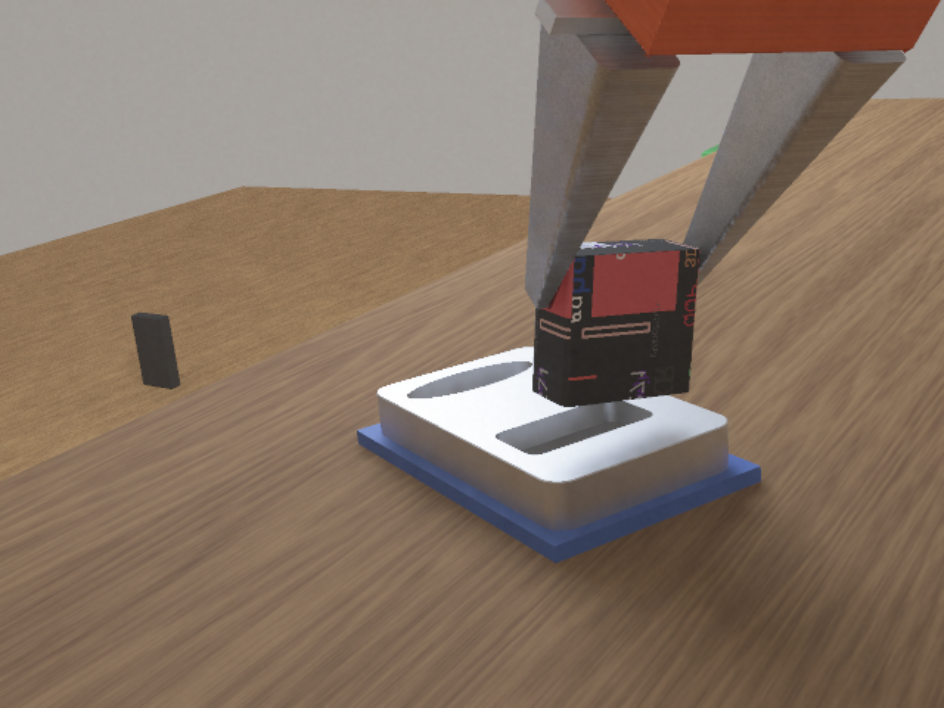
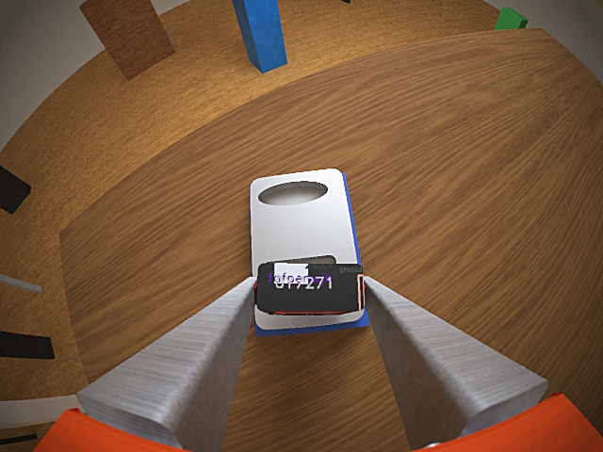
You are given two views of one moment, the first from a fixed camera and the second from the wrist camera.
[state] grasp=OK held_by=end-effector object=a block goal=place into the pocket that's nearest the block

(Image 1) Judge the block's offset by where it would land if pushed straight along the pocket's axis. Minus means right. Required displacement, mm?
14 mm
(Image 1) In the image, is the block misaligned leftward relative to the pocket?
No
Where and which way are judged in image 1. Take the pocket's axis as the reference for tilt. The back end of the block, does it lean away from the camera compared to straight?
Yes
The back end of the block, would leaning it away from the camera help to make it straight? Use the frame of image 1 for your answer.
No
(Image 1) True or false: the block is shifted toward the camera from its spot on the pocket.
True
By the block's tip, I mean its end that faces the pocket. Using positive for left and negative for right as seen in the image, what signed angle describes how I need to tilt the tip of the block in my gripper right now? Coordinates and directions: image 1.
-6°
